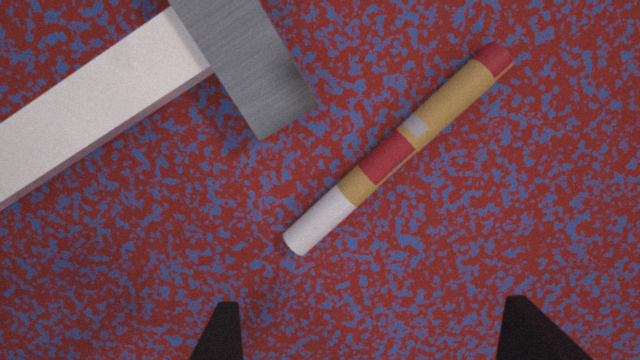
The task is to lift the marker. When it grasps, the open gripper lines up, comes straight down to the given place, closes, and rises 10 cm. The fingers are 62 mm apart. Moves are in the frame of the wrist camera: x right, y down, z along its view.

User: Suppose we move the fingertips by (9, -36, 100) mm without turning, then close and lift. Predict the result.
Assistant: It's held firmly, and lifts cleanly.

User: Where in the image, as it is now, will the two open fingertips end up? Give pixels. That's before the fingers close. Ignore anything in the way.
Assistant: (301, 182) and (419, 181)

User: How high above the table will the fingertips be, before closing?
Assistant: 7 mm
